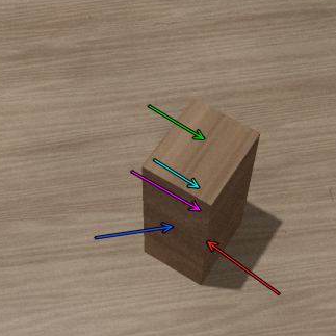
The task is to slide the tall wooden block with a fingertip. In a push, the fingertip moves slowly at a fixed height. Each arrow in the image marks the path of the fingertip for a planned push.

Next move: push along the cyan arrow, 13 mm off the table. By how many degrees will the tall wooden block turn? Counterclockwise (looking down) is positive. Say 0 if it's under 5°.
-21
